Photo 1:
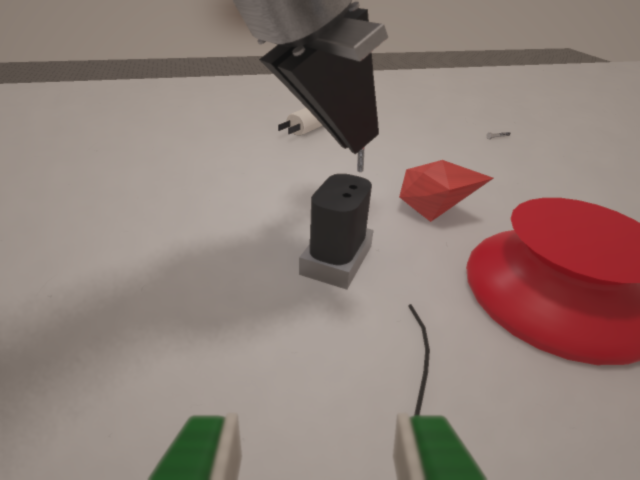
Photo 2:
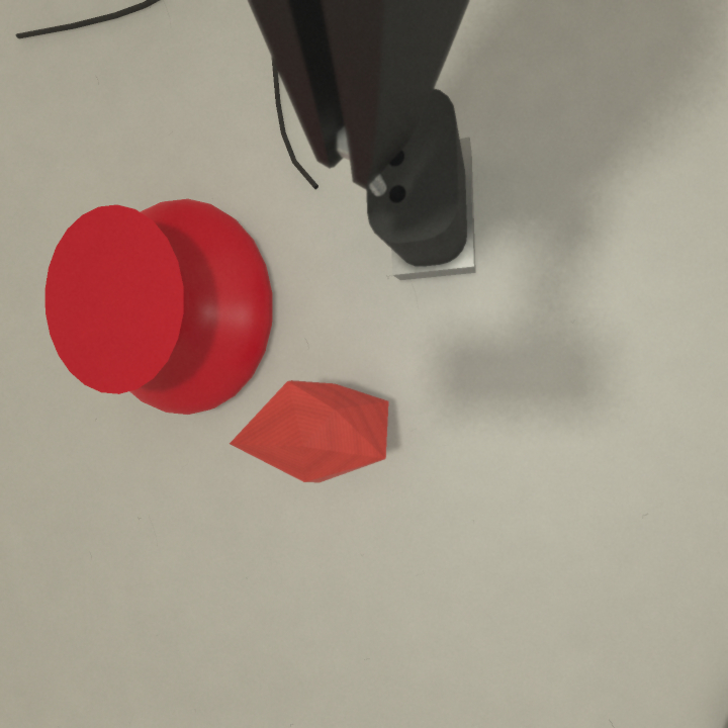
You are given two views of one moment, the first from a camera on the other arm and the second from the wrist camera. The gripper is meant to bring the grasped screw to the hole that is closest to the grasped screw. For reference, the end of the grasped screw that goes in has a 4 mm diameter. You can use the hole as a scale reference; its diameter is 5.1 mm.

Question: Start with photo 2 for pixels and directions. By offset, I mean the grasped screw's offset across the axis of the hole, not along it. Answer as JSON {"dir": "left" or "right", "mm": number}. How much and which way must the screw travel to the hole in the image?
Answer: {"dir": "right", "mm": 2.6}
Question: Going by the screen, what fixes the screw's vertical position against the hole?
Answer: Bring it higher
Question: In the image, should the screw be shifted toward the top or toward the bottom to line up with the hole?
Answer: Toward the top
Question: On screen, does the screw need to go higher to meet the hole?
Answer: Yes
